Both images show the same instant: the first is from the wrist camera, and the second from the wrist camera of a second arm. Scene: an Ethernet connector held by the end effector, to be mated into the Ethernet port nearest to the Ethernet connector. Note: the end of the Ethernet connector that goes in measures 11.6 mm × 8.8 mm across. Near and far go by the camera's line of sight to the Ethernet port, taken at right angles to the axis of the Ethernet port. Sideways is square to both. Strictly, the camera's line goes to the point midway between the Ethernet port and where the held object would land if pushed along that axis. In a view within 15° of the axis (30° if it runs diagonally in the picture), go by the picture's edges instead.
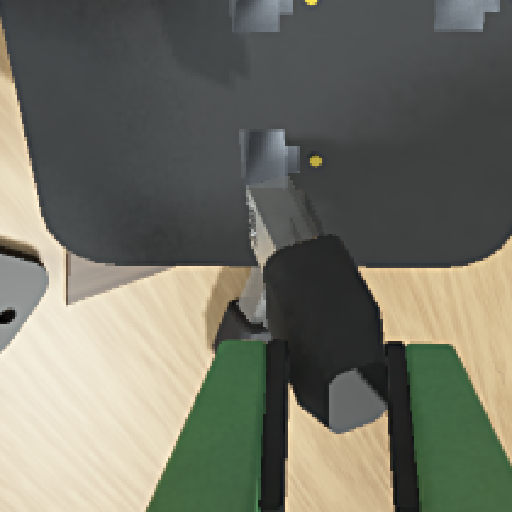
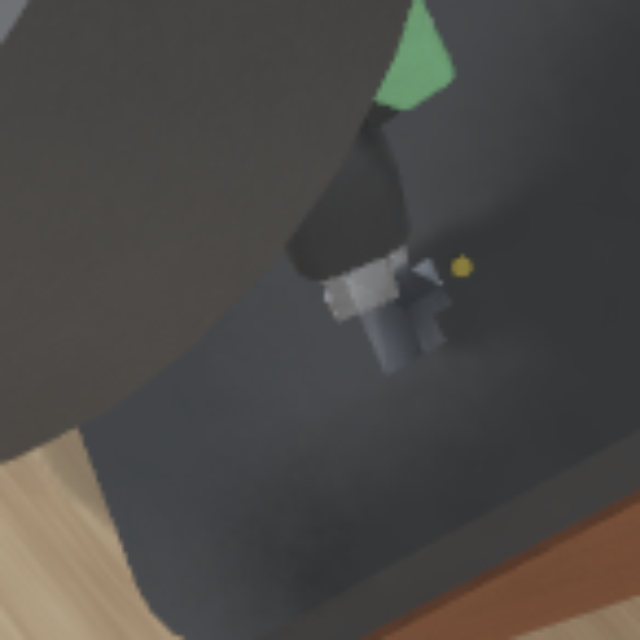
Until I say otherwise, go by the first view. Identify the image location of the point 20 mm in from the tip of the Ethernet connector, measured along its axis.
[317, 311]
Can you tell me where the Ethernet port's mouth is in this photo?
[263, 160]
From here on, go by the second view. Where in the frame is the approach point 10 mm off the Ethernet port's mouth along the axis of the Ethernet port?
[350, 287]
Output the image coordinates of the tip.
[347, 261]
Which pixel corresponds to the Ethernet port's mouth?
[393, 309]
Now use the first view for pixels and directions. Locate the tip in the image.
[269, 208]
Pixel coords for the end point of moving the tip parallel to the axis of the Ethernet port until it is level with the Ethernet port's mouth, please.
[272, 153]
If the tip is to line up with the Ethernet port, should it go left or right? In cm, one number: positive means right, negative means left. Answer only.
-0.14
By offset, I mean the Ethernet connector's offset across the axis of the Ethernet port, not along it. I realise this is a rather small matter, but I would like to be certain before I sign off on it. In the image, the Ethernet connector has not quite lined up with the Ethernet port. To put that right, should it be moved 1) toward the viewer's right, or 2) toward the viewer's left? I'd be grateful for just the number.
2
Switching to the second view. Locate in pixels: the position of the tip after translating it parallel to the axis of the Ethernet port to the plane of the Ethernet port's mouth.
[400, 289]
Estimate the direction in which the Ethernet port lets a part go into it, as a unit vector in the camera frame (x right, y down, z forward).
[0.55, 0.20, 0.81]
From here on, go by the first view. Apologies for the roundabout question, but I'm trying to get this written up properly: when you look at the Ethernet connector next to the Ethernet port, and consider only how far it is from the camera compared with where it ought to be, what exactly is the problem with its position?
It's too close to the camera
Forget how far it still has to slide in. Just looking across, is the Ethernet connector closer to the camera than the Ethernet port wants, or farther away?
closer
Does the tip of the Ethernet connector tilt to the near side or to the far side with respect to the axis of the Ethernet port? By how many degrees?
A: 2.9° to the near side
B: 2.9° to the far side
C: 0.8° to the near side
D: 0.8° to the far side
B
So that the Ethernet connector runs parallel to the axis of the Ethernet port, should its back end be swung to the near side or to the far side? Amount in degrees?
2.9° to the far side
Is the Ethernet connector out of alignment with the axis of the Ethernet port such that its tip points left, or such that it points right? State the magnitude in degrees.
21.6° left
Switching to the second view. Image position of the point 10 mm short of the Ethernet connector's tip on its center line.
[335, 219]
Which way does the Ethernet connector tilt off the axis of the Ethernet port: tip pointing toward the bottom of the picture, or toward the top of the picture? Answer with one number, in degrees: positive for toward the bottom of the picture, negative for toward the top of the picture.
+18.1
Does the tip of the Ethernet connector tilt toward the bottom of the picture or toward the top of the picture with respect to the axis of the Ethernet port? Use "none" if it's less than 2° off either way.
down
